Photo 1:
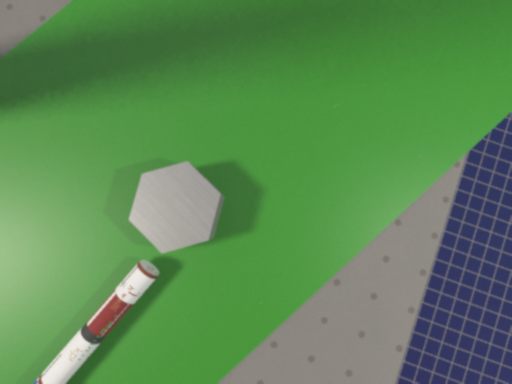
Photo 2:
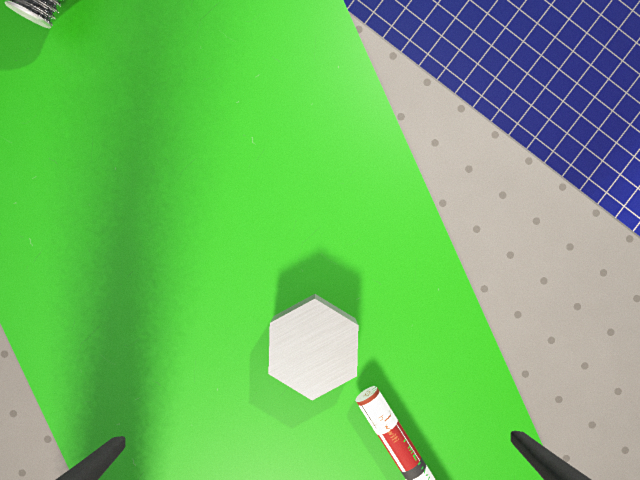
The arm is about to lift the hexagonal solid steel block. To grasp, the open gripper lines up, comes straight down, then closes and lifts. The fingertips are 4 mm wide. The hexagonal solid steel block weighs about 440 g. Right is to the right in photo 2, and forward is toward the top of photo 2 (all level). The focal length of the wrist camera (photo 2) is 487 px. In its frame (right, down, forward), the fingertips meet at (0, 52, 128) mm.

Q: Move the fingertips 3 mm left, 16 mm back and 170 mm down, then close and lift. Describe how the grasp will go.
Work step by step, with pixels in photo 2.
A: Open fingertips: (229, 347) and (394, 345)
Their height above the table: 18 mm
Way in: clear.
The fingers overlap it by 6 mm from their tips.
Width at the pads: 53 mm
Once gripped, the pads press on it head-on.
Weight: about 440 g
Center of mass: (313, 345), 1 mm horizontally from the middle of where it's gripped
The pads can hold that.
Answer: It's held firmly, and lifts cleanly.

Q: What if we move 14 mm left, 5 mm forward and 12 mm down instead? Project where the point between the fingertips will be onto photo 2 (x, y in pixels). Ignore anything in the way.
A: (268, 403)
